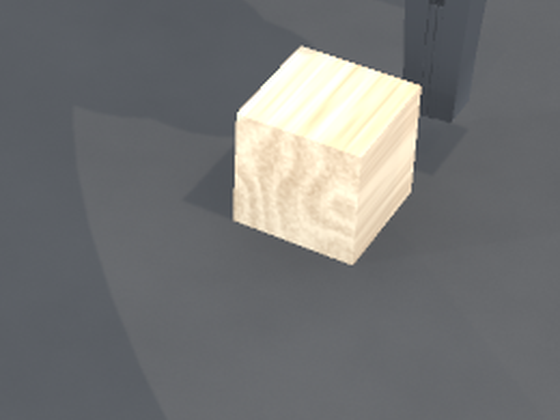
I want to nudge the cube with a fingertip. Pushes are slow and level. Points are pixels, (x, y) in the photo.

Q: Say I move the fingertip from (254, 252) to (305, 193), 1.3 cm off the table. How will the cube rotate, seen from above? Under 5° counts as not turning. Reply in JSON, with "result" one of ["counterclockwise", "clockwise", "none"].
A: {"result": "none"}
